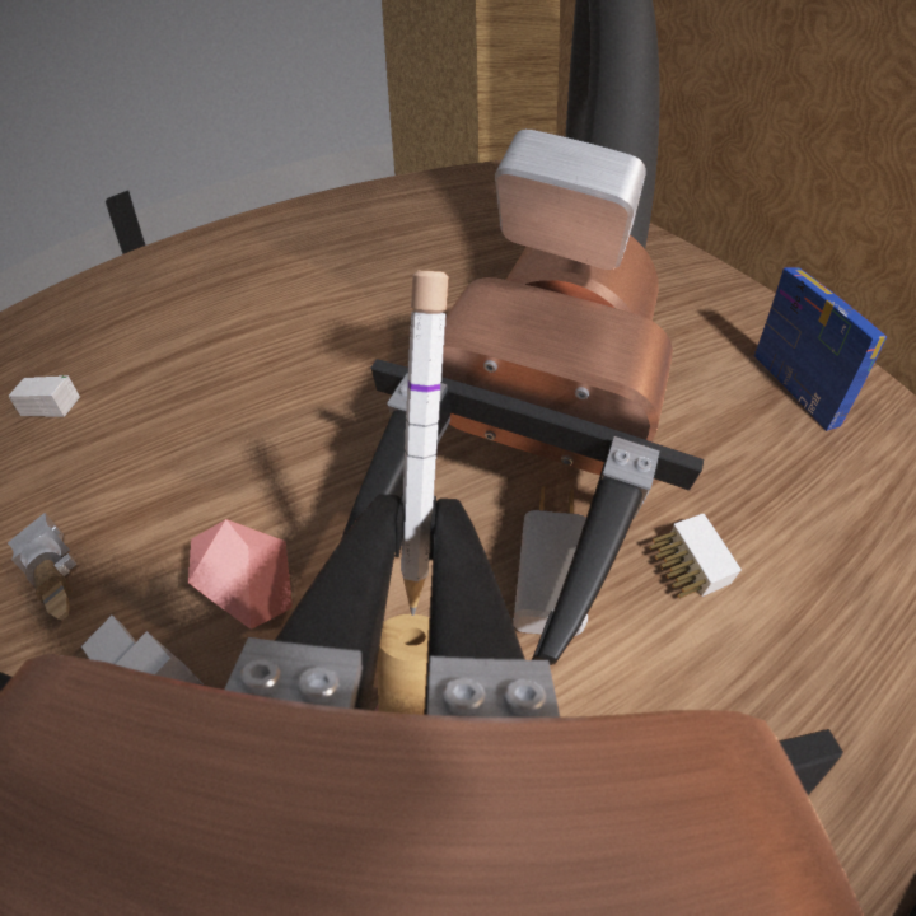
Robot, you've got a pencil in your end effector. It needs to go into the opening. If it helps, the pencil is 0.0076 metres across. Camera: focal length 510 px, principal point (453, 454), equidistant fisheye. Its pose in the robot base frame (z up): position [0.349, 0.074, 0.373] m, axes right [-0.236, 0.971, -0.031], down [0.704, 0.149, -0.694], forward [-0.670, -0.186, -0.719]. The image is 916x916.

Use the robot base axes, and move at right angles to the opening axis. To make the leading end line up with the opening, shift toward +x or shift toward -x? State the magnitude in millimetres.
0.0 mm
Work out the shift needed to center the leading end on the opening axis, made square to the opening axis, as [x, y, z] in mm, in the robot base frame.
[0.0, 0.0, 0.0]
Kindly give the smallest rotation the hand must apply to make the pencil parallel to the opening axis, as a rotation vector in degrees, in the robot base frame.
[0, 0, 0]
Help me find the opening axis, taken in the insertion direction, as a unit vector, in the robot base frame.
[0.42, 0.00, -0.91]
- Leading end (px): (412, 615)
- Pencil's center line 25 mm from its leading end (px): (415, 539)
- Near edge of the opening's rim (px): (411, 645)
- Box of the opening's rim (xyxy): [398, 627, 425, 645]
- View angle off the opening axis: 48 degrees
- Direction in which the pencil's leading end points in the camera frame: [-0.07, 0.93, 0.37]
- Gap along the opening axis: 8.2 mm
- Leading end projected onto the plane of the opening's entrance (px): (412, 636)
